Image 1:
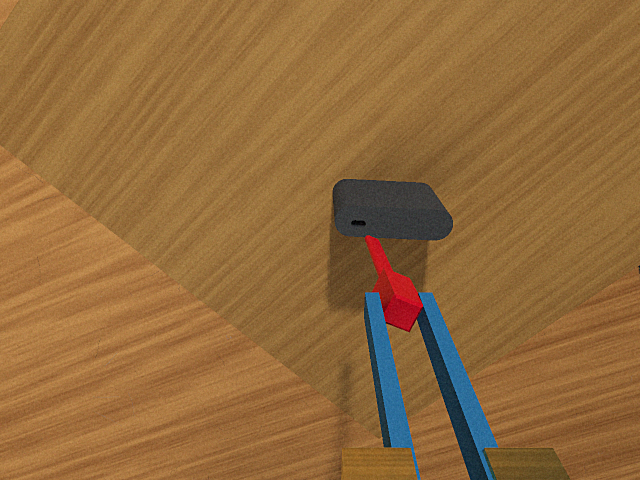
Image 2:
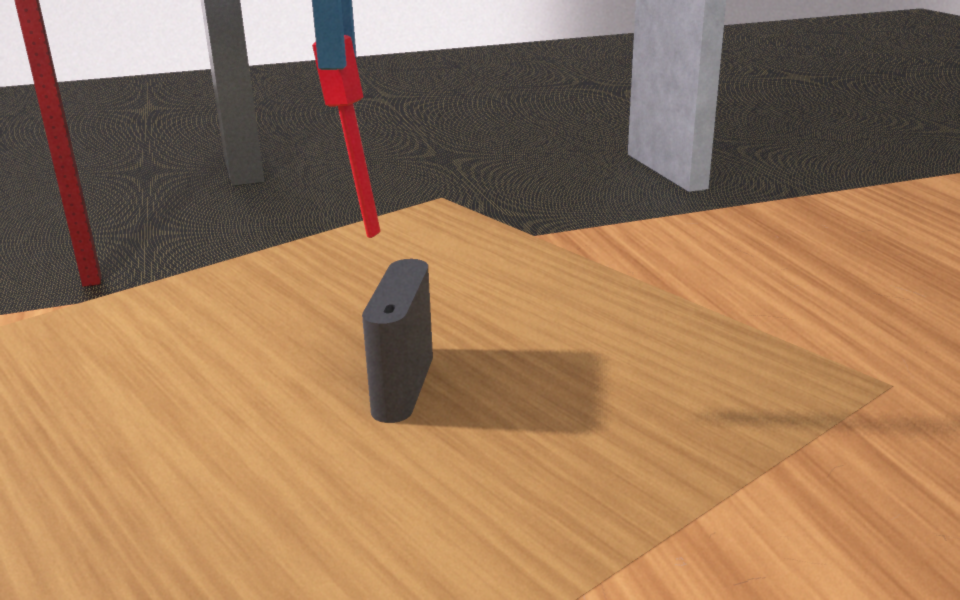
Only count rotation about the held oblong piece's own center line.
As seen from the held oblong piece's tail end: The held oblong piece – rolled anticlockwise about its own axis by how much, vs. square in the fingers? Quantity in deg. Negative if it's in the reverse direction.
-23

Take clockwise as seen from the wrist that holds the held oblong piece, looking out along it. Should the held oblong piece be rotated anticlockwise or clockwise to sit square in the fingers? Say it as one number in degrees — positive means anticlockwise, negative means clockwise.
23

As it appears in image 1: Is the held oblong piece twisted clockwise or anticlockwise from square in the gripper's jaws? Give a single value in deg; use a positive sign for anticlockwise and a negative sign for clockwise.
-23

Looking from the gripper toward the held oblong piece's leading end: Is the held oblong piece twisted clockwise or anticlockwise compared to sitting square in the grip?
Clockwise
